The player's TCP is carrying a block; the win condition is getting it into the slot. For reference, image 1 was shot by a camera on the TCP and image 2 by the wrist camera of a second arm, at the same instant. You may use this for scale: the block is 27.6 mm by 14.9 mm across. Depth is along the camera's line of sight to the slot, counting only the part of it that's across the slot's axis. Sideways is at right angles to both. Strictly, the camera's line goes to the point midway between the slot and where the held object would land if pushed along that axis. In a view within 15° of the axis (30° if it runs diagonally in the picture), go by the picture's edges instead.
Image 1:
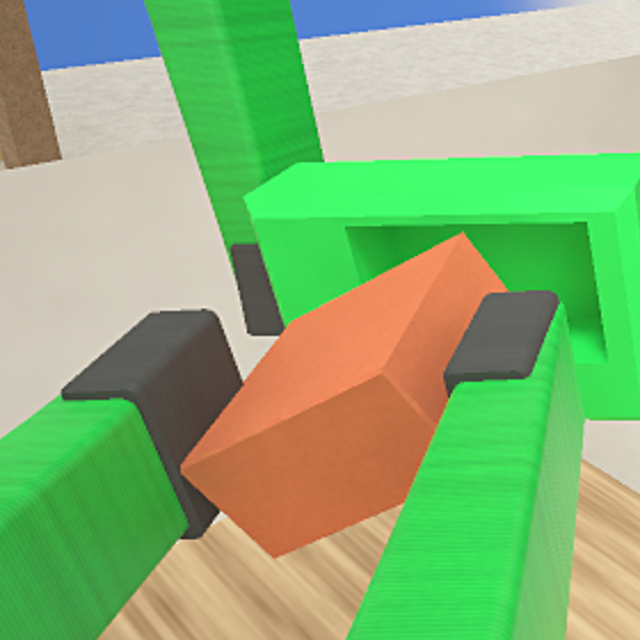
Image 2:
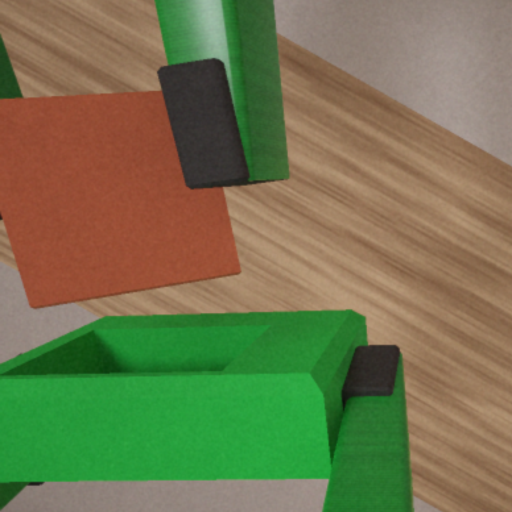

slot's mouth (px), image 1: (478, 295)
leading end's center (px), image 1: (412, 320)
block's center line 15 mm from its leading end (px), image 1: (368, 395)
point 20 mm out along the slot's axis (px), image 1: (415, 377)
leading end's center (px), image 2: (149, 285)
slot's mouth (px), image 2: (149, 347)
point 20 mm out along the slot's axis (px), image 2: (124, 229)
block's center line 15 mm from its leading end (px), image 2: (124, 189)
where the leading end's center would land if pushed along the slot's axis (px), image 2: (163, 352)
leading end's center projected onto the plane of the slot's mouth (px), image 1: (448, 278)

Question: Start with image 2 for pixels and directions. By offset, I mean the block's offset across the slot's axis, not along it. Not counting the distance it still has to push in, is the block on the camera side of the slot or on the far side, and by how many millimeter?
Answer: On the camera side, 4.4 mm.

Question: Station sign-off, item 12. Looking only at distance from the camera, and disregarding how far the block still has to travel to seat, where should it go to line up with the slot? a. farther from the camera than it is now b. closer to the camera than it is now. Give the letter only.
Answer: a

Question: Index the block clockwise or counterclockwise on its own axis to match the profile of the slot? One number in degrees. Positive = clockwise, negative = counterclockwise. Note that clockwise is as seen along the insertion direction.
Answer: 24

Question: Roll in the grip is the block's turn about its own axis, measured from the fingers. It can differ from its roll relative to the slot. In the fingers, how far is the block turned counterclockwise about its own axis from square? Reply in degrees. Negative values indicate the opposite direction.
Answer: 24

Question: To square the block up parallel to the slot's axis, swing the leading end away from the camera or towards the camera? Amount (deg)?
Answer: 6° away

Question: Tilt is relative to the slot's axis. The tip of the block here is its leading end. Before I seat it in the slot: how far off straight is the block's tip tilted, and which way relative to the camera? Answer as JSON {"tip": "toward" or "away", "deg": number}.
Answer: {"tip": "toward", "deg": 6}

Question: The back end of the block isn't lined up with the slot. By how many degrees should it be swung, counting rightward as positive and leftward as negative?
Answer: +3°
